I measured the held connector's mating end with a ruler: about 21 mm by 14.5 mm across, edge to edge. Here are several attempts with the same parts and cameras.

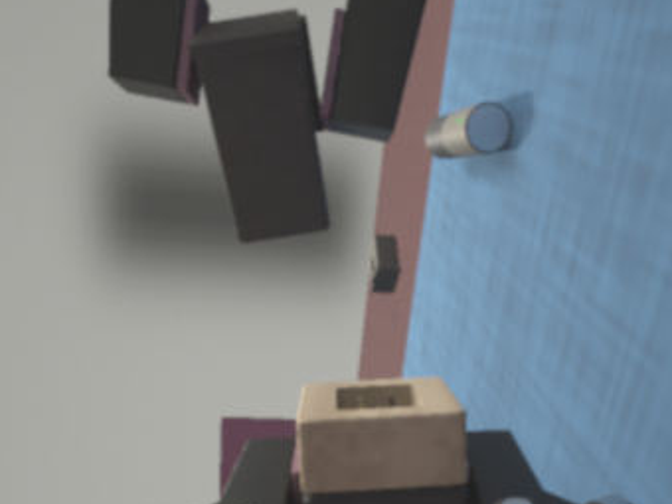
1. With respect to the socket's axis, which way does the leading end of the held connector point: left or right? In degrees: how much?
right, 6°
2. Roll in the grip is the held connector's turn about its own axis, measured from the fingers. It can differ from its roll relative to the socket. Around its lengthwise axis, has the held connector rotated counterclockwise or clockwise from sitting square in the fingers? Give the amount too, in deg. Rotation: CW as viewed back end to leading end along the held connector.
counterclockwise, 6°
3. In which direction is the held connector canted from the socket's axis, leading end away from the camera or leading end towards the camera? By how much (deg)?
away, 20°
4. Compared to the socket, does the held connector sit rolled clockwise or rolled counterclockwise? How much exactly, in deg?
counterclockwise, 1°
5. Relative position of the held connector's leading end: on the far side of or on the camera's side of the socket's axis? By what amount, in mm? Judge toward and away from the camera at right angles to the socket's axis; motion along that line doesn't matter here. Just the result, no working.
camera's side, 6.7 mm
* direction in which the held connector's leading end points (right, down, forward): [0.13, 0.81, 0.57]

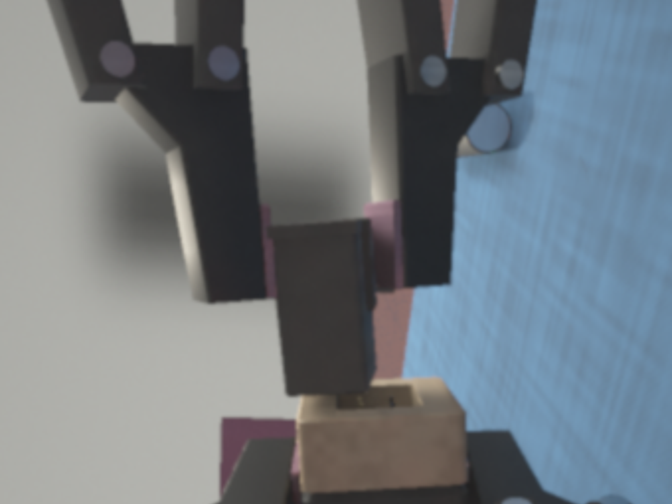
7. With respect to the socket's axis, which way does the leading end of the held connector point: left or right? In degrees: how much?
right, 2°
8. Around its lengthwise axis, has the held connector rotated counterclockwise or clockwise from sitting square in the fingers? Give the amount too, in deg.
clockwise, 29°
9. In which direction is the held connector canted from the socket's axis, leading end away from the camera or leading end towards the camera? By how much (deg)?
away, 2°
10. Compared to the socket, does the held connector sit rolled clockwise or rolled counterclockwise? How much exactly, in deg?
clockwise, 7°
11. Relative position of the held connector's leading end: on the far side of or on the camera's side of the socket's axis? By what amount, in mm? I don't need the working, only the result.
camera's side, 0.5 mm
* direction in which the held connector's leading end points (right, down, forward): [0.07, 0.95, 0.29]

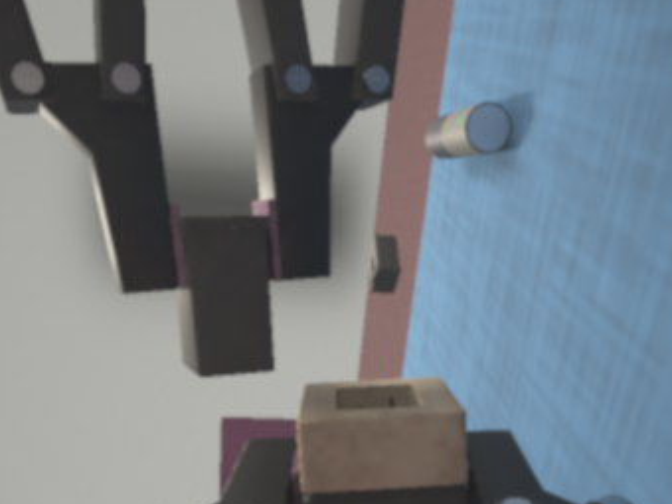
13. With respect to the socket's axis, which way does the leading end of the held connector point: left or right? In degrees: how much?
left, 1°
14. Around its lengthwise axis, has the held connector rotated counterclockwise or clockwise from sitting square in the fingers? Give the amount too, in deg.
0°
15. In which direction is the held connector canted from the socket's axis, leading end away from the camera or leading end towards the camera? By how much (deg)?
towards, 1°
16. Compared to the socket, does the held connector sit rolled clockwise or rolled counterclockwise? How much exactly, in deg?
counterclockwise, 19°
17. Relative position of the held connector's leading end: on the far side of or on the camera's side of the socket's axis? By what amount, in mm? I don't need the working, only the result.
far side, 14.8 mm
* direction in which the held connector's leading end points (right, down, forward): [0.03, 0.97, 0.24]

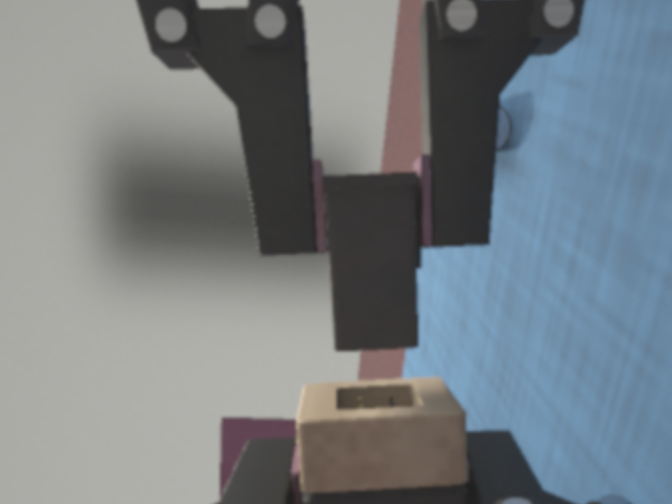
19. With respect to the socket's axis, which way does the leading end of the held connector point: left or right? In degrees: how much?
0°
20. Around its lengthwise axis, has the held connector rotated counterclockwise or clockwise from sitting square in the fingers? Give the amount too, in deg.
0°
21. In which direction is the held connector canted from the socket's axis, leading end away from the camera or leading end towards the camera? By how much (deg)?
0°
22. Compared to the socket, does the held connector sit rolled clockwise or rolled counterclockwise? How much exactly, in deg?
0°
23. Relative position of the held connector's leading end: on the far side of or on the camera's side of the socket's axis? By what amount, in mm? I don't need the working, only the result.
0.0 mm
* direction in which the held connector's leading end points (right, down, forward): [0.05, 0.96, 0.26]

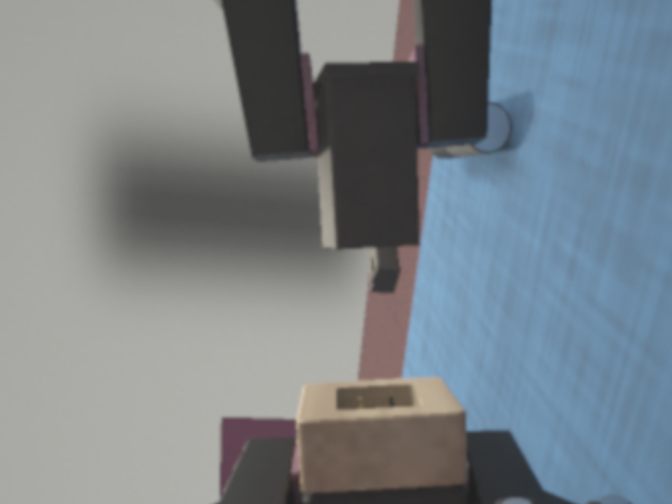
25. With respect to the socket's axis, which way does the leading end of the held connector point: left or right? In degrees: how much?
0°
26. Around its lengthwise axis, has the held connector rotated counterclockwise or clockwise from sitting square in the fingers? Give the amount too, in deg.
counterclockwise, 7°
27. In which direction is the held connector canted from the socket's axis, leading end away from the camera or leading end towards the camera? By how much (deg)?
0°
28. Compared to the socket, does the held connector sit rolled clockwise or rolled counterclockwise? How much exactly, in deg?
counterclockwise, 7°
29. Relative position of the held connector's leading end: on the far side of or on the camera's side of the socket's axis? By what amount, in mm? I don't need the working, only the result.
far side, 2.7 mm
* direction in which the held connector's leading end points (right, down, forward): [0.05, 0.96, 0.26]

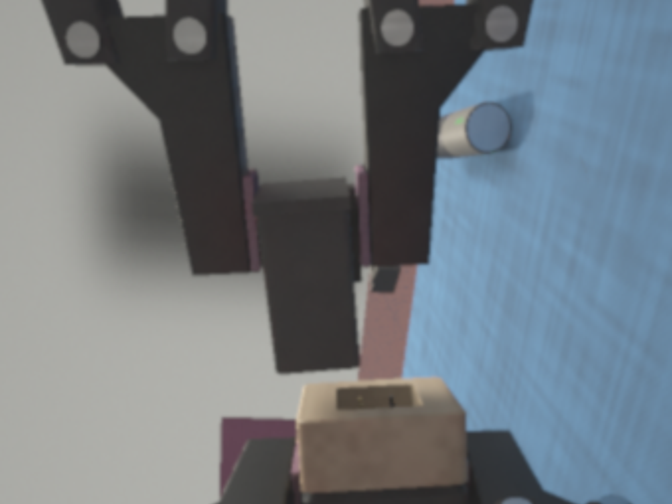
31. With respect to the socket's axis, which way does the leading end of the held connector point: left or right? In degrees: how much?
right, 2°
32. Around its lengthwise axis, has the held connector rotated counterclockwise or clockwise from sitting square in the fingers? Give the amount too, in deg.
0°
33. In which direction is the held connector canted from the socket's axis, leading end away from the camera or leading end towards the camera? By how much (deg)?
away, 11°
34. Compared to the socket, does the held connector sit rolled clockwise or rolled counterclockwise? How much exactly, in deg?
0°
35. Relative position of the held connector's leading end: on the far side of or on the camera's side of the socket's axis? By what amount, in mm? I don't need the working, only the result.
camera's side, 0.7 mm
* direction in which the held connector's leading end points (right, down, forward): [0.06, 0.90, 0.43]

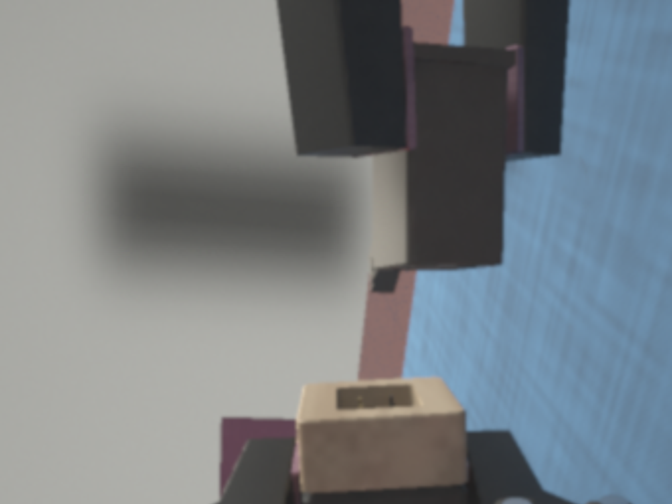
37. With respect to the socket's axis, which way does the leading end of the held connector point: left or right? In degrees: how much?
left, 2°
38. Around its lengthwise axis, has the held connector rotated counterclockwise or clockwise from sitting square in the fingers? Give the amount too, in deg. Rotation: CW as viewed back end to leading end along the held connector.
clockwise, 27°
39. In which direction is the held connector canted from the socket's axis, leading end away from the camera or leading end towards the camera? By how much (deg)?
towards, 5°
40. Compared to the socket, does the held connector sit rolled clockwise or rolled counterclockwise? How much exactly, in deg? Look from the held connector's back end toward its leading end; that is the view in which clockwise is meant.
counterclockwise, 12°
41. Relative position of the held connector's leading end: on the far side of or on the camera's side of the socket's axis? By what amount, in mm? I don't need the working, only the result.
camera's side, 20.5 mm
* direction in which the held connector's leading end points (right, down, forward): [0.00, 0.98, 0.18]

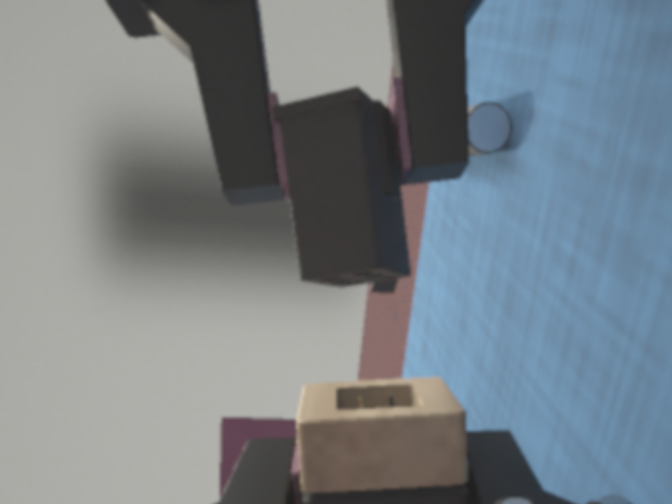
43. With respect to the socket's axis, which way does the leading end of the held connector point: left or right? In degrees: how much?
right, 4°
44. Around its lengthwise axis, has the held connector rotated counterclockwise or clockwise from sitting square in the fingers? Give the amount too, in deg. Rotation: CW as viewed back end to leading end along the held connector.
clockwise, 20°
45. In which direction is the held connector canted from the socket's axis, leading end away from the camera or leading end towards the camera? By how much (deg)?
towards, 9°
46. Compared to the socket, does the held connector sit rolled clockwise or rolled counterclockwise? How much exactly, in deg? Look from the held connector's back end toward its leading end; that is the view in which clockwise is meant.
clockwise, 20°
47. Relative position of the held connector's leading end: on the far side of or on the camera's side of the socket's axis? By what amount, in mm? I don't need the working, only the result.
camera's side, 0.1 mm
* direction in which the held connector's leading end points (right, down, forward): [0.12, 0.99, 0.10]
